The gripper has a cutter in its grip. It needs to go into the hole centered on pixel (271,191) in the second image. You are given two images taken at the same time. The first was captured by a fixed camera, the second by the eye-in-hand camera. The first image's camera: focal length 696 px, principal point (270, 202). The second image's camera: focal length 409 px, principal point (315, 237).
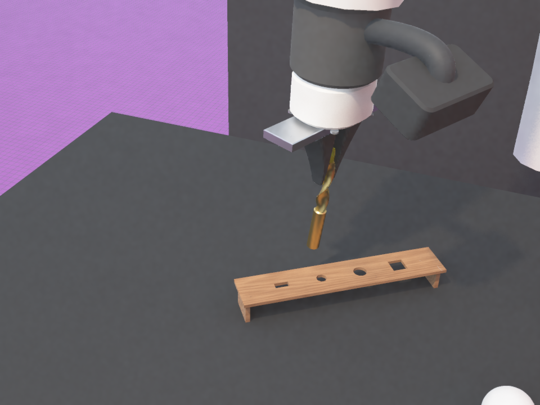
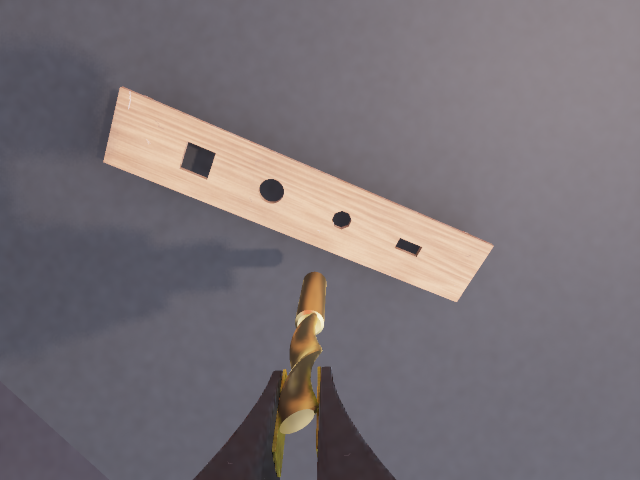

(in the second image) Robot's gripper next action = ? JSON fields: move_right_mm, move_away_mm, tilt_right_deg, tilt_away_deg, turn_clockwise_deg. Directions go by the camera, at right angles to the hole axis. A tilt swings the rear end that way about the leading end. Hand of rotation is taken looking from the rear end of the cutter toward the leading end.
{"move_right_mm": -21.5, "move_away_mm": -28.8, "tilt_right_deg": 3, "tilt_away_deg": 6, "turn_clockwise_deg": 0}
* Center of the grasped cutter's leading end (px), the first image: (312, 246)
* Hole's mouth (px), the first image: (360, 271)
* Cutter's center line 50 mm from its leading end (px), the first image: (324, 189)
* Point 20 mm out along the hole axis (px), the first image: (362, 248)
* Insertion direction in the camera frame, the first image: [-0.02, 0.84, 0.55]
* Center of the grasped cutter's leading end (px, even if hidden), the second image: (314, 281)
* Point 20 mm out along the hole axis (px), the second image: (264, 209)
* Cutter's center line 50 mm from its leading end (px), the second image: (305, 356)
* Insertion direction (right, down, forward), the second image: [0.02, -0.39, 0.92]
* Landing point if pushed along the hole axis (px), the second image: (315, 269)
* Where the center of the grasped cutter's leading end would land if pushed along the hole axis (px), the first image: (311, 257)
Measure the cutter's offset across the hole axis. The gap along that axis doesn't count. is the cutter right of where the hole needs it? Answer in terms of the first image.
no
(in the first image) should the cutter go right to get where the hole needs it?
yes
